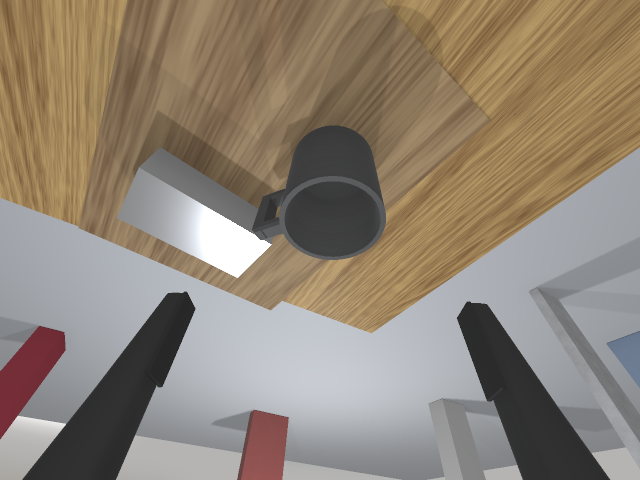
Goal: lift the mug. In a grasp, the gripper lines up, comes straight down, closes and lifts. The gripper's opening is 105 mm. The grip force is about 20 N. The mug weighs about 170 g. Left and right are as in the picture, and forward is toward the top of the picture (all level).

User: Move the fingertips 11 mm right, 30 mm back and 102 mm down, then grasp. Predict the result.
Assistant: It's held firmly, and lifts cleanly.

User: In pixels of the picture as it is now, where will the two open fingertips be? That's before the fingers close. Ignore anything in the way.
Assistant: (271, 209) and (416, 213)

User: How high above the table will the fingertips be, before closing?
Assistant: 58 mm
